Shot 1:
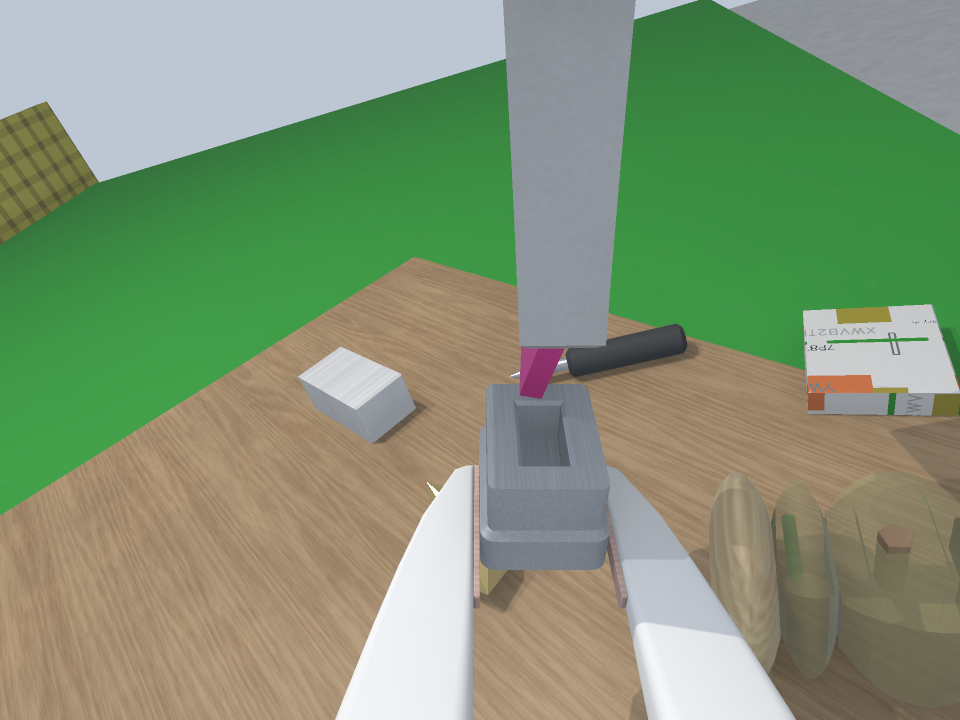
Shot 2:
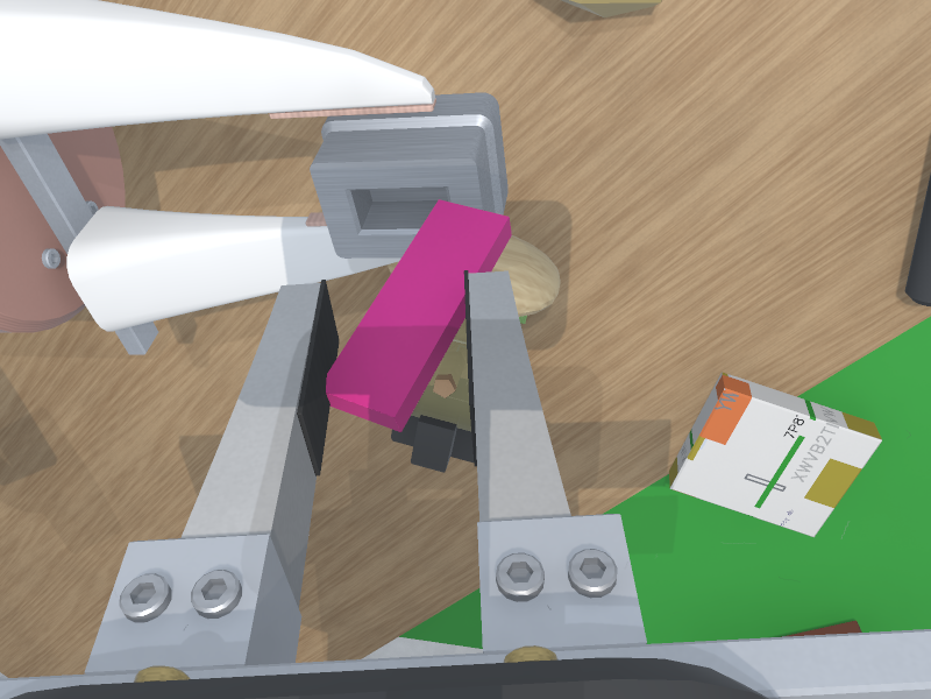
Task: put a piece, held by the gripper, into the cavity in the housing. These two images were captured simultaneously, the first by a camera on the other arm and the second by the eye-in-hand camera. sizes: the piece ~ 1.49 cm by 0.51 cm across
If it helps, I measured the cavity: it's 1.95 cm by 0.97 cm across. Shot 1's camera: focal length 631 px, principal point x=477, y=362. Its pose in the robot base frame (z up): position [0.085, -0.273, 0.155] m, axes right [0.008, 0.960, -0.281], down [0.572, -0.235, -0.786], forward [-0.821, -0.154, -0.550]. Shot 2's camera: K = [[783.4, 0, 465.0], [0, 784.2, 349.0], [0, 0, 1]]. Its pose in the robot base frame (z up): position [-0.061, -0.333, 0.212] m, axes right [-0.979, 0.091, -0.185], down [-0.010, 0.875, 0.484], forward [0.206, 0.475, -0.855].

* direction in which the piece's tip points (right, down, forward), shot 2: [0.43, -0.78, 0.46]
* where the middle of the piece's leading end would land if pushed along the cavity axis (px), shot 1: x=530, y=385
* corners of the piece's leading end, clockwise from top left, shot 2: x=438, y=199, x=509, y=216, x=511, y=235, x=443, y=217
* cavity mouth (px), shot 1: x=542, y=431
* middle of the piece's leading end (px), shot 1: x=531, y=370
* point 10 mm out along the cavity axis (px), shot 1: x=545, y=393

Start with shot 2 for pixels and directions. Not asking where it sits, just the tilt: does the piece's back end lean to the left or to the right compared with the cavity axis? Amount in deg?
left, 13 degrees

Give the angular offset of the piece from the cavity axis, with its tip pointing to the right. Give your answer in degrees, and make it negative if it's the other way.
+13

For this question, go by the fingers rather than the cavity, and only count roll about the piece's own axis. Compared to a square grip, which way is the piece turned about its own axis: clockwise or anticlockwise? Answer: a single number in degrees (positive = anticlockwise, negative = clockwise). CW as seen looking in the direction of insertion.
+6
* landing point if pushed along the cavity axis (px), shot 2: x=478, y=203

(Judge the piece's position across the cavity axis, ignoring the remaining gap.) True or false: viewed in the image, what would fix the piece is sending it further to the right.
False

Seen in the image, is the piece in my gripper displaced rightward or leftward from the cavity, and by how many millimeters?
Rightward, 14.2 mm

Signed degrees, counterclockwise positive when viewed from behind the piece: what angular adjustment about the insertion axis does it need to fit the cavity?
+3

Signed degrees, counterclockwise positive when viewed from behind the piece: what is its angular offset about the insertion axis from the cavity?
-3
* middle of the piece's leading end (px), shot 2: x=475, y=217

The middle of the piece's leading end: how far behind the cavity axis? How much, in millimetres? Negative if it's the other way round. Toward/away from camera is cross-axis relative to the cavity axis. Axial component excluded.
-7.6

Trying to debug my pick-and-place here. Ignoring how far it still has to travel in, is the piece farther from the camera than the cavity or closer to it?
Closer

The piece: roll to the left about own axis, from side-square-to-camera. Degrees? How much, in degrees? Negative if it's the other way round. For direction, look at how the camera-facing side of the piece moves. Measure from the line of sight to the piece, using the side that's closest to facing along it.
+28
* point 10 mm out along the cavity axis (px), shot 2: x=390, y=242

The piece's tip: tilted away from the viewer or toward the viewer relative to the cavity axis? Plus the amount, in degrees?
toward, 17 degrees
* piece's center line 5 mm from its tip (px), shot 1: x=536, y=357
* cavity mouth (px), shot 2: x=401, y=211
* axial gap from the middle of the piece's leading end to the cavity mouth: 4.4 mm
